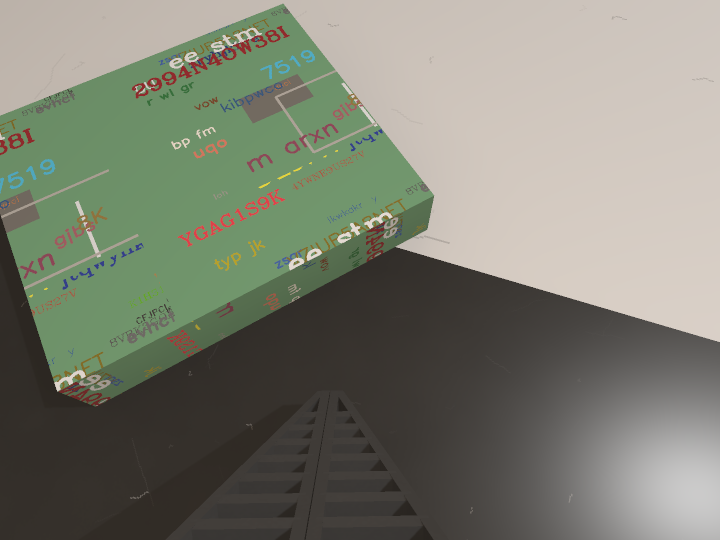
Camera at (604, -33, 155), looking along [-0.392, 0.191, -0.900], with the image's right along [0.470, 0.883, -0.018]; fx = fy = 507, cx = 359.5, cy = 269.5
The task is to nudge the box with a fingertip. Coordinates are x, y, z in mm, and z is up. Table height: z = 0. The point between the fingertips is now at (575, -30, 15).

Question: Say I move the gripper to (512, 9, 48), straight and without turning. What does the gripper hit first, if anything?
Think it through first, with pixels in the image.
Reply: Path of the gripper's tip: (331, 405) to (344, 111)
Height above the table: 15 mm to 48 mm
Nothing is in the way.
Answer: Nothing
